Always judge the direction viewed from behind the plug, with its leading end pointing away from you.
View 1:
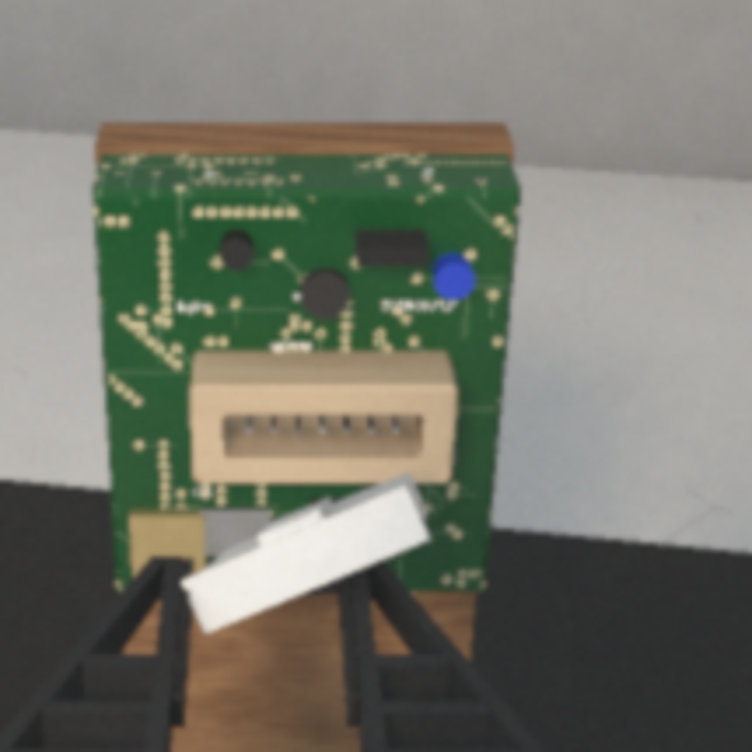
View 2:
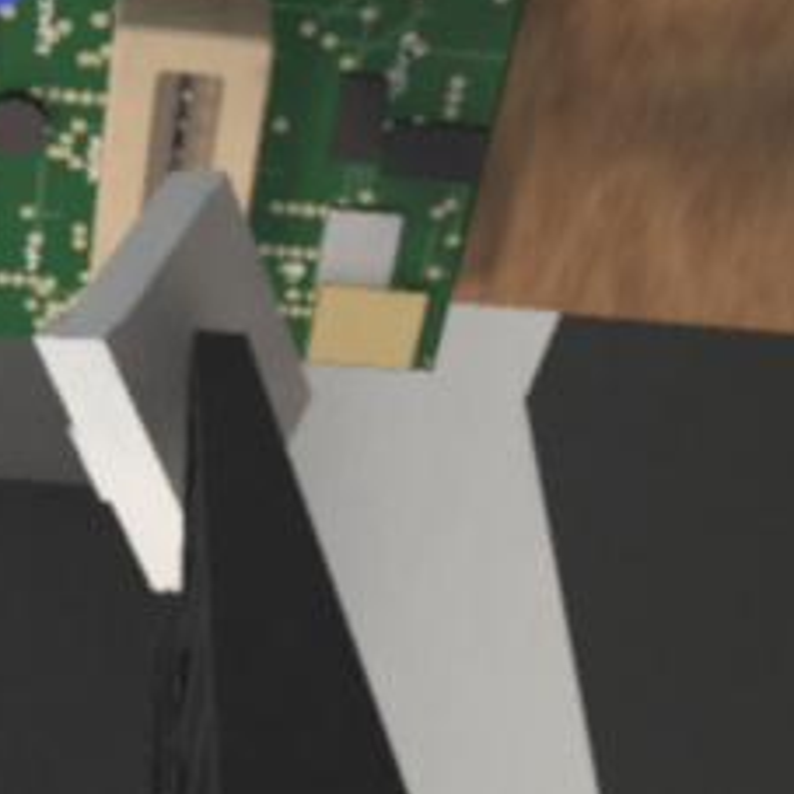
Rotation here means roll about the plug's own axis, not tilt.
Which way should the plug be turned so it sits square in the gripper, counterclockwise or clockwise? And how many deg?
24.3° clockwise
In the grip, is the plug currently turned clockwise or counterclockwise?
Counterclockwise
